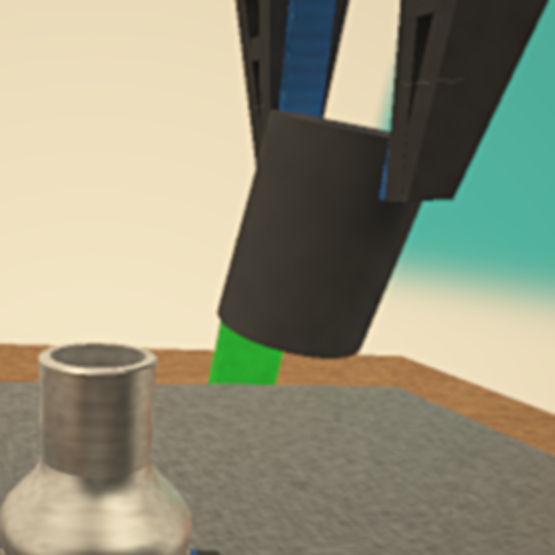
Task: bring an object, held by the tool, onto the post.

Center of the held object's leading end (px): (287, 329)
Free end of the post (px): (97, 355)
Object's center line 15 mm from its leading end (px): (323, 225)
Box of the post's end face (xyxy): [38, 341, 156, 371]
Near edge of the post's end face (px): (88, 371)
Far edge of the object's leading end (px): (283, 307)
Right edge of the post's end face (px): (156, 358)
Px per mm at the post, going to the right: 6.7
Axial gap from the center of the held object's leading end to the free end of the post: 3.2 mm
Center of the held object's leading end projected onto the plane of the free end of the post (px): (284, 350)
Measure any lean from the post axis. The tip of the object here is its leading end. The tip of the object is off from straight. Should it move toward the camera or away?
toward
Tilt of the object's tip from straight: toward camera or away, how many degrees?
Away, 7°
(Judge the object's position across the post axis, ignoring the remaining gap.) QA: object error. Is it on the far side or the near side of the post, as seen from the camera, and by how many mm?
Far side, 9.1 mm
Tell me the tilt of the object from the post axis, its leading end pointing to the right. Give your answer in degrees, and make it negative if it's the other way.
-9
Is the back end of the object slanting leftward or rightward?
It slants rightward.
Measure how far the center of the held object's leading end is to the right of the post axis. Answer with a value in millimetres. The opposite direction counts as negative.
27.8
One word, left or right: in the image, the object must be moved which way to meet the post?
left
